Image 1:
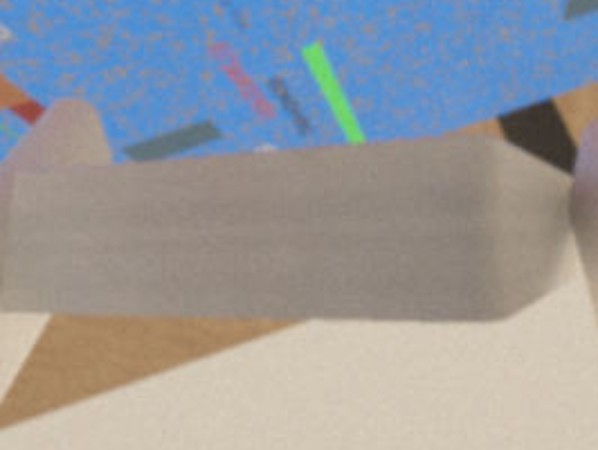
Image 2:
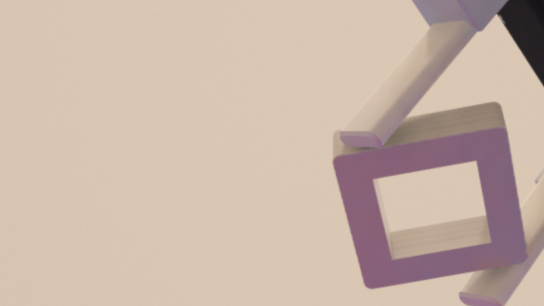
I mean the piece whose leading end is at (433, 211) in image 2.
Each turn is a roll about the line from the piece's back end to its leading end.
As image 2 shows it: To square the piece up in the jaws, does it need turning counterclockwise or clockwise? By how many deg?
counterclockwise, 21 deg
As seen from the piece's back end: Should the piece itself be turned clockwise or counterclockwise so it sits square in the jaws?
clockwise
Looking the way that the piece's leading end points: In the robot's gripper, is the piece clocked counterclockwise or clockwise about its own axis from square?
counterclockwise
